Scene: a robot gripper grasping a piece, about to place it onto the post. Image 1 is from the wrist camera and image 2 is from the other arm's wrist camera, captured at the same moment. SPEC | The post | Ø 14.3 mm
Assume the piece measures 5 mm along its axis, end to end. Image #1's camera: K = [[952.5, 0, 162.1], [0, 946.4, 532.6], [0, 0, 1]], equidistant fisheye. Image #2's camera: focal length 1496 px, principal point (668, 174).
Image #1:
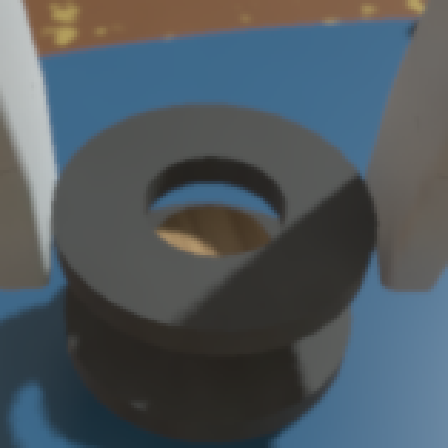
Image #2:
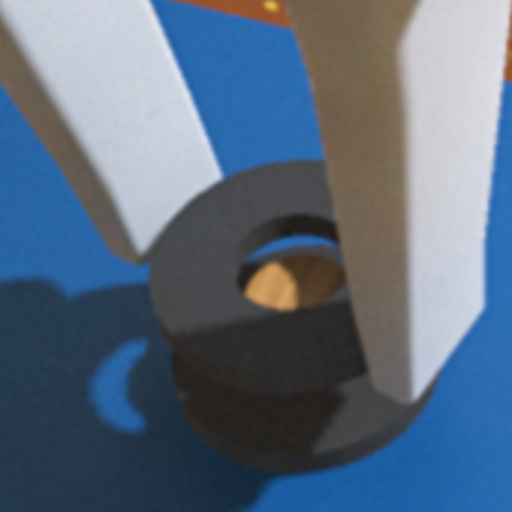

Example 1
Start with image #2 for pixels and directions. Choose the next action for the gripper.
It's lined up and straight, so guide it straight on.
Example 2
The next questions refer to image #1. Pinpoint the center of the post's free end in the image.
(212, 246)
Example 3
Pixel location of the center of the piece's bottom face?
(213, 231)
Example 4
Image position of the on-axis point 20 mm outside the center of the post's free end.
(221, 117)
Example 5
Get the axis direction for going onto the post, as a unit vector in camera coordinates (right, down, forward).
[-0.01, 0.43, 0.90]
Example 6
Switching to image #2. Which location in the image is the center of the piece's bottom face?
(297, 282)
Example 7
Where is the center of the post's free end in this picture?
(299, 295)
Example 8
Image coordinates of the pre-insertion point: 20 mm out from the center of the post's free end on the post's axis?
(282, 193)
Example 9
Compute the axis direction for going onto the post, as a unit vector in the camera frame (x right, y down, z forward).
[-0.07, 0.69, 0.72]
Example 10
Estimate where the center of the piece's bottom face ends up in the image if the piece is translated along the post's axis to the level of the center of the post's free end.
(299, 294)
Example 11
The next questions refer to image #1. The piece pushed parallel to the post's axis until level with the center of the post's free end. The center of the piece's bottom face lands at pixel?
(212, 246)
